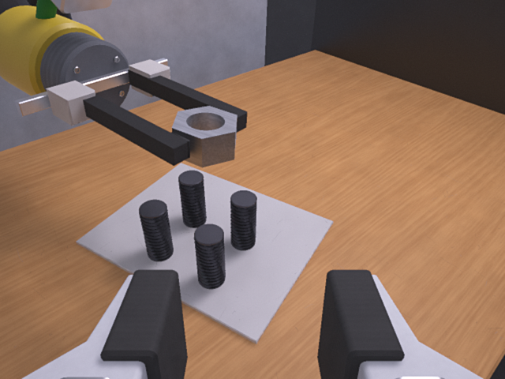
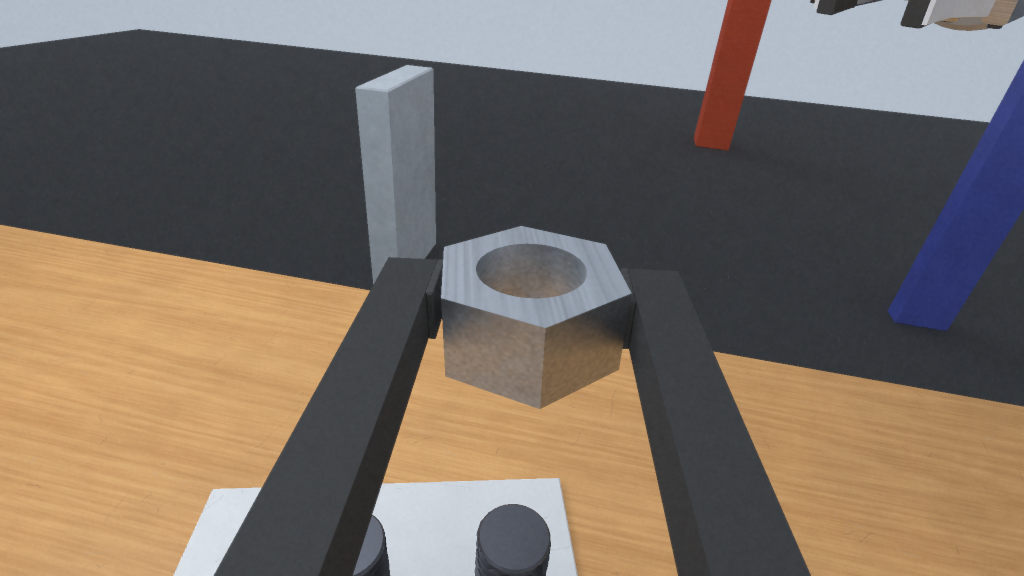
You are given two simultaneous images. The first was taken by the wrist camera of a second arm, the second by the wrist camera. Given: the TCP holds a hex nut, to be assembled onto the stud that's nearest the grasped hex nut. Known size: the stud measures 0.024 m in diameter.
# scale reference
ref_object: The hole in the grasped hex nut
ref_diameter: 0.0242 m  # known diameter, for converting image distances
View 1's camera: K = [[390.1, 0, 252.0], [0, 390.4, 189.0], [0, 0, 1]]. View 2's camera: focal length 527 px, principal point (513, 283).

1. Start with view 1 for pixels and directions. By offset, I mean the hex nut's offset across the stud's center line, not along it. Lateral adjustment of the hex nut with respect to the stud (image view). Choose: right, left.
Left
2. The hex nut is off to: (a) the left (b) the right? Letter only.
b
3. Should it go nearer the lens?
Yes
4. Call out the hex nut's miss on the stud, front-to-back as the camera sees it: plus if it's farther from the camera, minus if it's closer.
+0.8 mm
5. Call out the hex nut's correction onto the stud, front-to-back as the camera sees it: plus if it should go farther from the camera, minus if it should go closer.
-0.8 mm
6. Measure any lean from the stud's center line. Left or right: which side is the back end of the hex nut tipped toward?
Right
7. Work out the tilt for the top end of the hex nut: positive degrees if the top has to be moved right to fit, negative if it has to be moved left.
-3°
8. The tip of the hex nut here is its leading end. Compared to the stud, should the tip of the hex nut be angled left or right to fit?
Right.
